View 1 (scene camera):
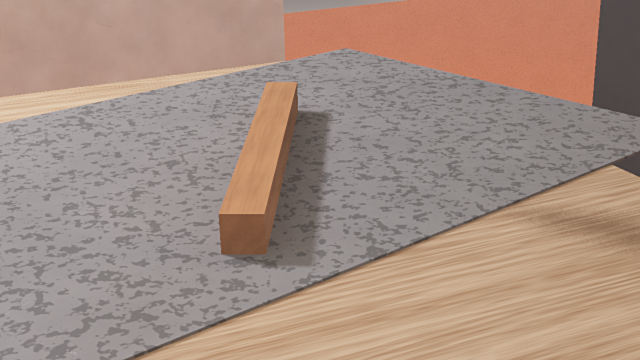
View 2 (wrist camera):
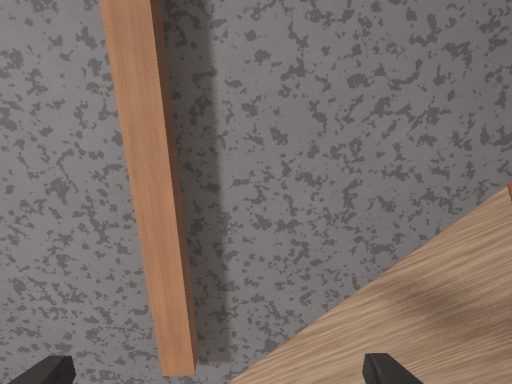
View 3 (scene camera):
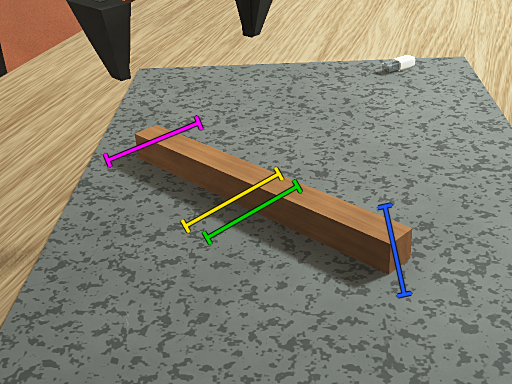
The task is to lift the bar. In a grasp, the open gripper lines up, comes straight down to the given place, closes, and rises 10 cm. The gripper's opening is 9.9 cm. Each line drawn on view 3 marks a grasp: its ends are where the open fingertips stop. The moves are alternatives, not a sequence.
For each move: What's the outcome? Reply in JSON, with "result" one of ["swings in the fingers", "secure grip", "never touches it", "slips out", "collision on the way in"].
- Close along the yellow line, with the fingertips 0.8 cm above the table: {"result": "secure grip"}
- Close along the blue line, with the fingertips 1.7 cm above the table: {"result": "slips out"}
